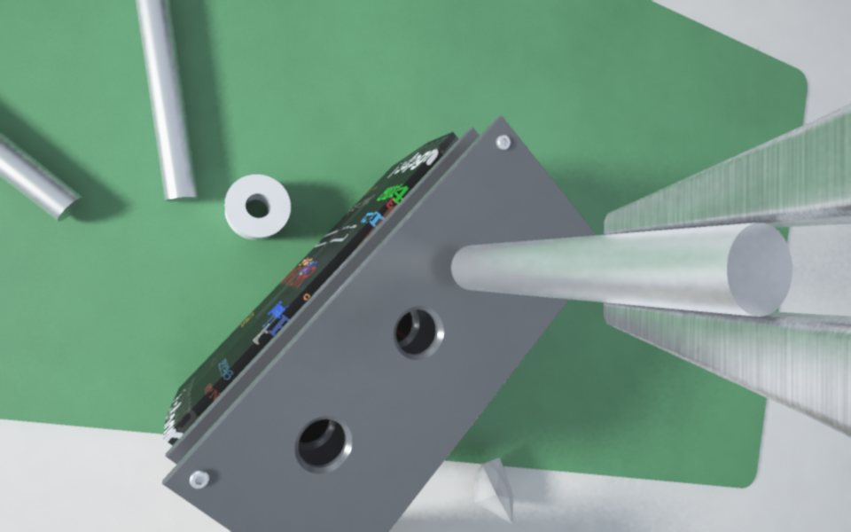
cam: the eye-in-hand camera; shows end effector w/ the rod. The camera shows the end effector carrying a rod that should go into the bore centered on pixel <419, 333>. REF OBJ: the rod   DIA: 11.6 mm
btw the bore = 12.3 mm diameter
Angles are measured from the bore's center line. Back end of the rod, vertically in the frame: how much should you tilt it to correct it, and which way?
2°, down
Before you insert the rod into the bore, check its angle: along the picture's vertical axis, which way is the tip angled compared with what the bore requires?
Down
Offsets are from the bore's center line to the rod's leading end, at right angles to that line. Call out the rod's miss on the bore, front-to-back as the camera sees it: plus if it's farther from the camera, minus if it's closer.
+7.5 mm
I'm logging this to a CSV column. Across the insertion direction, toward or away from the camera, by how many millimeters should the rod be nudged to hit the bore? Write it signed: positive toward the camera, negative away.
7.5
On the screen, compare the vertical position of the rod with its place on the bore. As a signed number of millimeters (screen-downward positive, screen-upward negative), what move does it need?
+19.8 mm
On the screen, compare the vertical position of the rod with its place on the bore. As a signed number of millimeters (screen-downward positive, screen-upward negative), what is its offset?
-19.8 mm
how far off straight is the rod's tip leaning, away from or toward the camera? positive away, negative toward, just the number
+2°
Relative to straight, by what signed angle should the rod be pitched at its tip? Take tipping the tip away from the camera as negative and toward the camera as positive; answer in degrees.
+2°
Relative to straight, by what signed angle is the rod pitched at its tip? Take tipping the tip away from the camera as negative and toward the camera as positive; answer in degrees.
-2°
